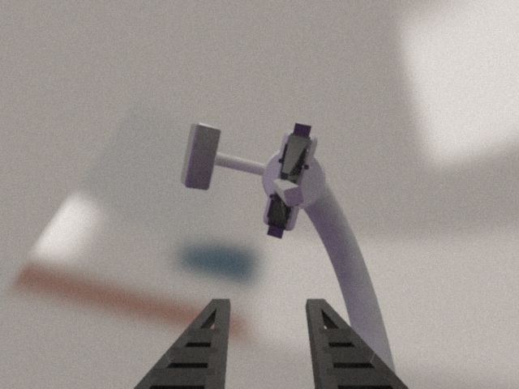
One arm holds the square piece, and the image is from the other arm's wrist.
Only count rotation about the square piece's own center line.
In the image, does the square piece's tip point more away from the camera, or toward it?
toward
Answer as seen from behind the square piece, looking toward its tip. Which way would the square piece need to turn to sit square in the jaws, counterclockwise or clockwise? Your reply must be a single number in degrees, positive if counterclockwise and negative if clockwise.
27.9
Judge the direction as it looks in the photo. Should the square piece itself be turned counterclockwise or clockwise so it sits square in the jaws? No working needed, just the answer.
clockwise
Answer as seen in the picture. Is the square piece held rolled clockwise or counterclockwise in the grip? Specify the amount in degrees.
27.9° counterclockwise
